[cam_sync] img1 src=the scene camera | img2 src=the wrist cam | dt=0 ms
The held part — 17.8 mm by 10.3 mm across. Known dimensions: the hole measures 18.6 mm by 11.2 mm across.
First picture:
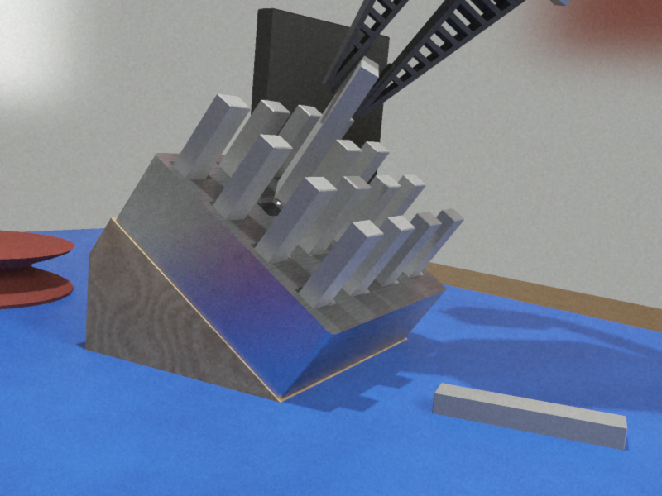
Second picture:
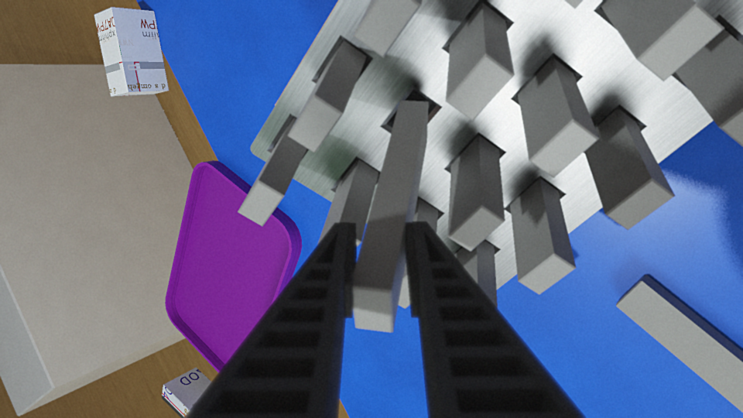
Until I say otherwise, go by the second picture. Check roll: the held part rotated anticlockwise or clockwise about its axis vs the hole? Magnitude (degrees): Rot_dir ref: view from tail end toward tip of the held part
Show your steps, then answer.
Across its tip, its midline runs from (401, 120) to (426, 121)
Matched to the hole, that would run from (404, 114) to (424, 127)
So it's rolled about 35° anticlockwise
=> anticlockwise, 35°

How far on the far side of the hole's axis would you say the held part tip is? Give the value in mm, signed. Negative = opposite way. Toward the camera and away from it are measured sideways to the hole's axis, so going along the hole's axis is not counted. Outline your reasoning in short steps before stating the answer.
The second picture: tip at (414, 120), hole at (410, 116)
The first picture: tip at (283, 194), hole at (272, 206)
Let g be the gap along the axis, d the offset away from the second picture's camera, and s the offset to the right in the second picture
s ≈ 1.6 mm
In the second picture it looks 1.3 mm out along the axis: 0.46 g + 0.89 d - 0.01 s = 1.3
In the first picture it looks 9.2 mm out along the axis: 0.93 g - 0.38 d + 0.02 s = 9.2
Solving: g = 8.6 mm, d = -3.0 mm
=> -3.0

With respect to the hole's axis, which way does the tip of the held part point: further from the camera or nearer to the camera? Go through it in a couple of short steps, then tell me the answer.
If it were straight, the held part would be seen about 28° from end-on
It's seen about 34° from end-on
Its tail end leans 34 - 28 = 6° further from the camera, so its tip points nearer to the camera
=> nearer
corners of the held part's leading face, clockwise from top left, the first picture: (277, 183), (292, 191), (289, 206), (274, 197)
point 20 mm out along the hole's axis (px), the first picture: (291, 179)
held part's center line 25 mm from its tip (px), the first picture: (306, 160)
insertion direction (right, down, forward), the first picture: [-0.56, 0.74, 0.38]
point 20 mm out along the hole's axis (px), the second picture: (405, 142)
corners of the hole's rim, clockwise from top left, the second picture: (413, 91), (436, 107), (408, 140), (385, 125)
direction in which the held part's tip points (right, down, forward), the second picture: [0.18, -0.67, 0.72]
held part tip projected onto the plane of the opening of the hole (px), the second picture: (416, 110)
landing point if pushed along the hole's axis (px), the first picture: (275, 206)
